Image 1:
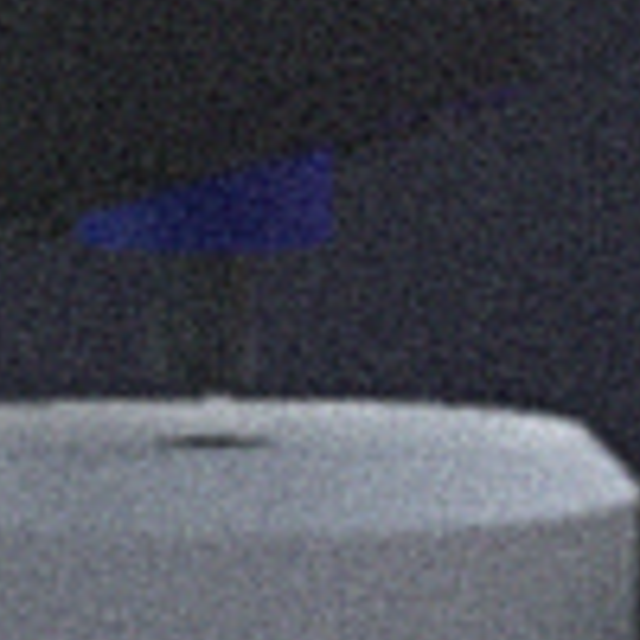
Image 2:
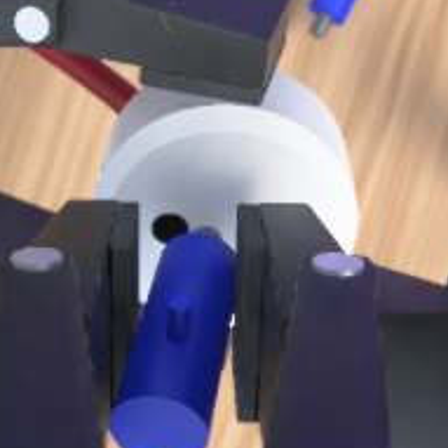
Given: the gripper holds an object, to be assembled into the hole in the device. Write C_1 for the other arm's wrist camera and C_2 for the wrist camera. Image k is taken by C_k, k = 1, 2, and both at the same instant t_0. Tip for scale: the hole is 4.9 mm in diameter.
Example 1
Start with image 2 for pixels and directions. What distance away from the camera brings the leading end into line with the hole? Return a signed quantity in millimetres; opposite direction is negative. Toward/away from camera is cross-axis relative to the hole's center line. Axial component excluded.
0.4

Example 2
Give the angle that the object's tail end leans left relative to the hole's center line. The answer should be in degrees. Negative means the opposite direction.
6

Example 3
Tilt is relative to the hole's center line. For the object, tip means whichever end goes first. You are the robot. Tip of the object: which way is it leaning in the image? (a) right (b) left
a

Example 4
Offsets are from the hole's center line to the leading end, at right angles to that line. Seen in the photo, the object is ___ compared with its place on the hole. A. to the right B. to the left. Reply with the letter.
A

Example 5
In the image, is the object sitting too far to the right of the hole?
Yes
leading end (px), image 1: (202, 380)
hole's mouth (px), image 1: (213, 441)
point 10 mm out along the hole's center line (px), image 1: (213, 184)
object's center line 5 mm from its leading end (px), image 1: (204, 259)
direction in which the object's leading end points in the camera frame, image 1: [-0.01, 0.98, 0.20]
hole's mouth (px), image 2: (170, 229)
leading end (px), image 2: (206, 239)
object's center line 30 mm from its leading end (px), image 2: (165, 406)
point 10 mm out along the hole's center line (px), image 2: (164, 276)
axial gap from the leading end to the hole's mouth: 2.1 mm
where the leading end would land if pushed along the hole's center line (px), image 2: (207, 230)
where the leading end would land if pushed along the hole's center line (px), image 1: (203, 431)

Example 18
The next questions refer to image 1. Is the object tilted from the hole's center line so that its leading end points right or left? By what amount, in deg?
left, 1°
